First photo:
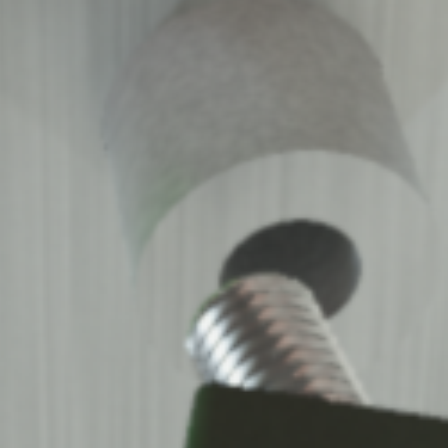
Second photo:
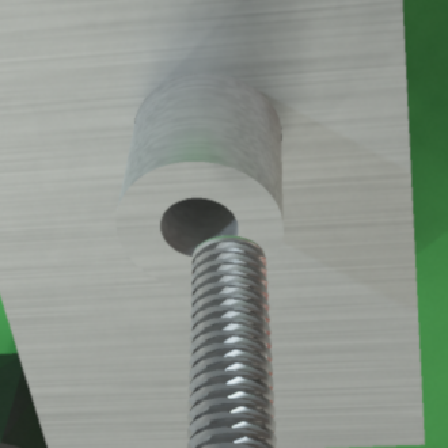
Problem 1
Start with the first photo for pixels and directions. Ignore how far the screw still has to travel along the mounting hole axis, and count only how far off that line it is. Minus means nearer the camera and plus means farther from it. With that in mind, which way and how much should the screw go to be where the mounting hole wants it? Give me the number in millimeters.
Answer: +3.2 mm

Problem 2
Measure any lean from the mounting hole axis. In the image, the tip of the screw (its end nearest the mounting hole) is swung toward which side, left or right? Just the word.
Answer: left

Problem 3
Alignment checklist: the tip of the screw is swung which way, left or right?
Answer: left

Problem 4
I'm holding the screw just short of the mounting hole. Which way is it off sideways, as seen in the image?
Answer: Left.

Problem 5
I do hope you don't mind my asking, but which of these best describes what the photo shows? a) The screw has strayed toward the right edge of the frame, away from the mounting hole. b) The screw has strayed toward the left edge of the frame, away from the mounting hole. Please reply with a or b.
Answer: b
